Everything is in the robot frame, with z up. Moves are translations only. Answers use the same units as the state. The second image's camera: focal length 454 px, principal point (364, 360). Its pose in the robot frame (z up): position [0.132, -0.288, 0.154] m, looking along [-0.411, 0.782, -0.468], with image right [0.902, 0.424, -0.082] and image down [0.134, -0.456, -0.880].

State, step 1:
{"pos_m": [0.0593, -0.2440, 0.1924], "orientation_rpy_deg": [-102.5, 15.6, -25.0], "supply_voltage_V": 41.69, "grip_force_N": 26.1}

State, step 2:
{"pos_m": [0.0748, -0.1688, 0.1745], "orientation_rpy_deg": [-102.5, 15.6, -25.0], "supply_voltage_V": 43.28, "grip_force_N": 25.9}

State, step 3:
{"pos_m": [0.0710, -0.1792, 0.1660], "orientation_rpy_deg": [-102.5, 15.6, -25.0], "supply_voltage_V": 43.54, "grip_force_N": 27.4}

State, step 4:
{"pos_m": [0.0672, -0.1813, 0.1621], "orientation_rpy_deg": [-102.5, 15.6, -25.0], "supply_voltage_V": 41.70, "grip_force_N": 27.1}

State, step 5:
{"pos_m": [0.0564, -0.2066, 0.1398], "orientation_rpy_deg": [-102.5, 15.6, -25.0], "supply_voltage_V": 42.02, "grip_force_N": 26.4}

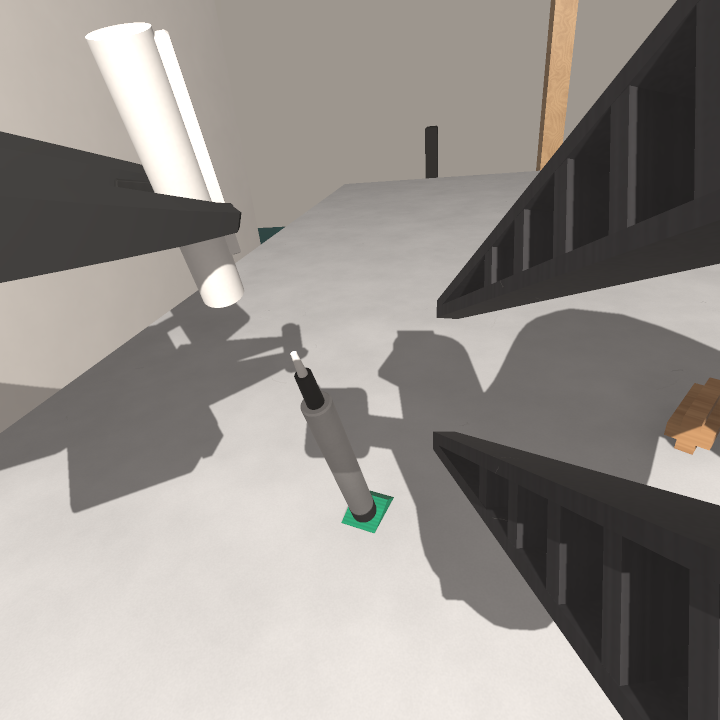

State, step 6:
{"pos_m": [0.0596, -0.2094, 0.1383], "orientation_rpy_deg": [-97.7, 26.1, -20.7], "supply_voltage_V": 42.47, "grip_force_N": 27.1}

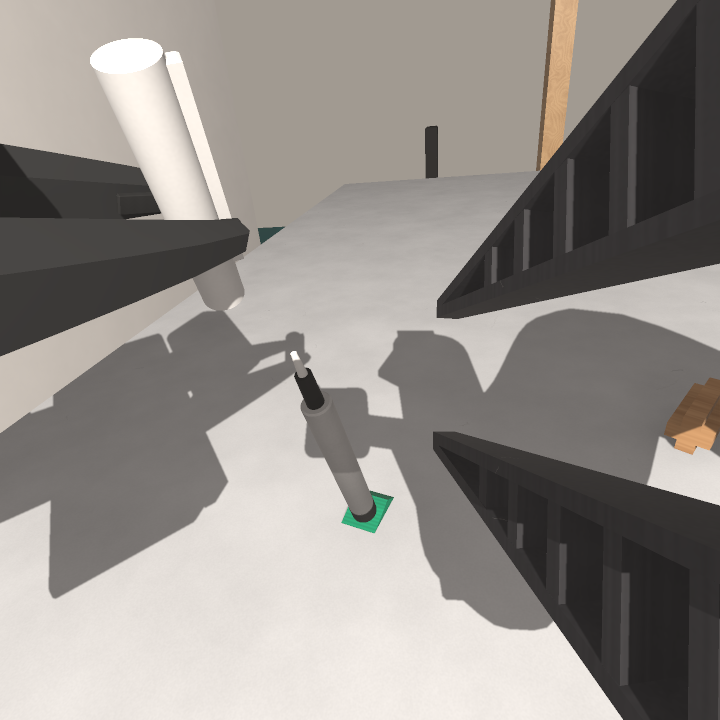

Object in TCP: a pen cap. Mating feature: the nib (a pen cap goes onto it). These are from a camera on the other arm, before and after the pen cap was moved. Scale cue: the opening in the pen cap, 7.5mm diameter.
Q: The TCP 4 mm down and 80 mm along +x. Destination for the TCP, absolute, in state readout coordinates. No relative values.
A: [0.1396, -0.2094, 0.1343]
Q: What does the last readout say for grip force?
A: 27.1 N
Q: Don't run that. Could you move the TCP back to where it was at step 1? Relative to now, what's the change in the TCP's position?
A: [-0.0003, -0.0346, 0.0541]
